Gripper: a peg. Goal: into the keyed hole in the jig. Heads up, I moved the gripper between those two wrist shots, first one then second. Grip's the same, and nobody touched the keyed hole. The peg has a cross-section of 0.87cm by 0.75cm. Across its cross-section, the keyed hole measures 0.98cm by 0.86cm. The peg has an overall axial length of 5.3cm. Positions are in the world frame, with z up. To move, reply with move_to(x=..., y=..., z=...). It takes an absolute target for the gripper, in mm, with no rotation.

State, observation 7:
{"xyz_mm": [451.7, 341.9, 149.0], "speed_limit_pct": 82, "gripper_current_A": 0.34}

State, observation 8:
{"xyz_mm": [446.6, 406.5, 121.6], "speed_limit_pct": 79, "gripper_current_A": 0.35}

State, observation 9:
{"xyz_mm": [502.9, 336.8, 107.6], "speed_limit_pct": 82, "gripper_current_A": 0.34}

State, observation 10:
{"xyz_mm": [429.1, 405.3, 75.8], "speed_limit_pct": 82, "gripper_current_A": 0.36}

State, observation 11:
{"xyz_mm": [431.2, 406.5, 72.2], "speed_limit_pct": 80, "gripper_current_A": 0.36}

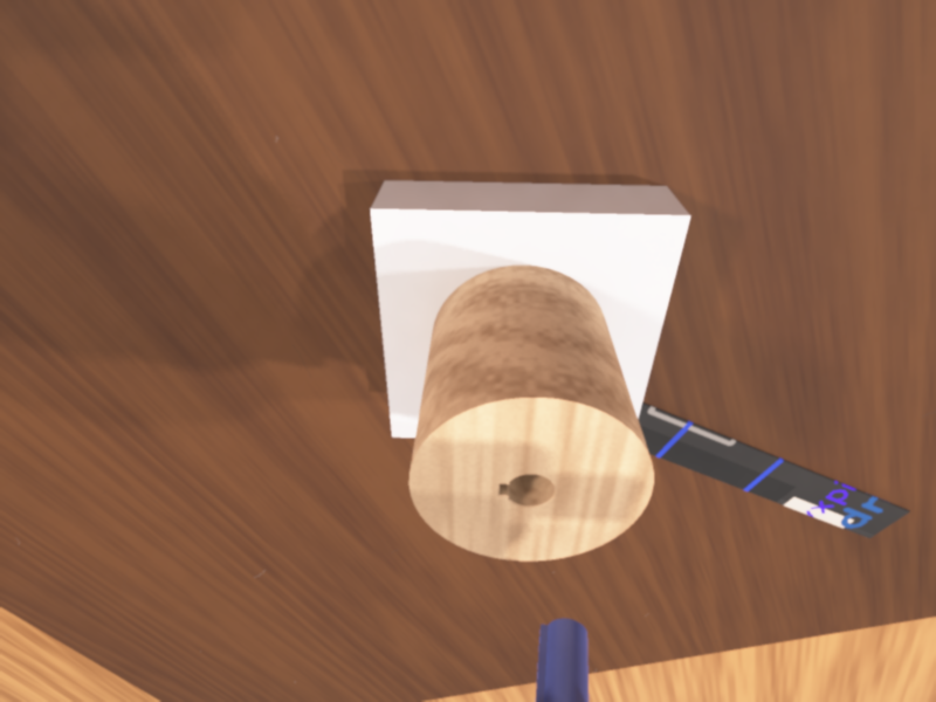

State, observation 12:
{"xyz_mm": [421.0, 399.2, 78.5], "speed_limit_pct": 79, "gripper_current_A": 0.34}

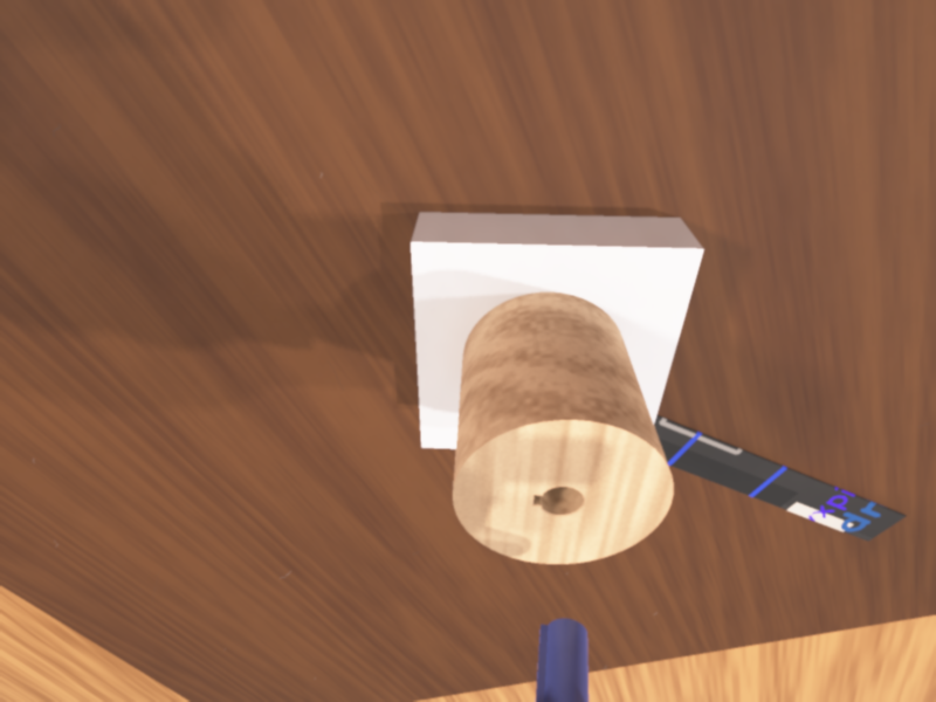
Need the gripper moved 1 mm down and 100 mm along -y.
move_to(x=421.0, y=299.2, z=77.5)

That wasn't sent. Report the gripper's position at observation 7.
[451.7, 341.9, 149.0]
